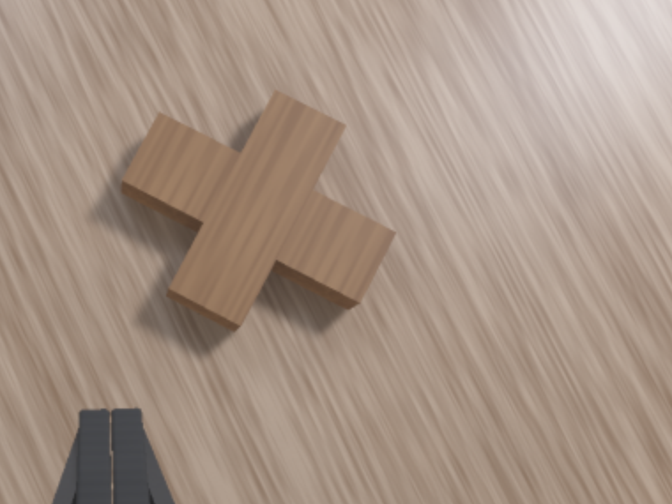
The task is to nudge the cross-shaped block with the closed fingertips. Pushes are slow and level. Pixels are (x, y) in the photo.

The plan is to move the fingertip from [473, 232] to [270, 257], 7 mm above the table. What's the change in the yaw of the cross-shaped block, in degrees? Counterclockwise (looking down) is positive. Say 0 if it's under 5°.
-23
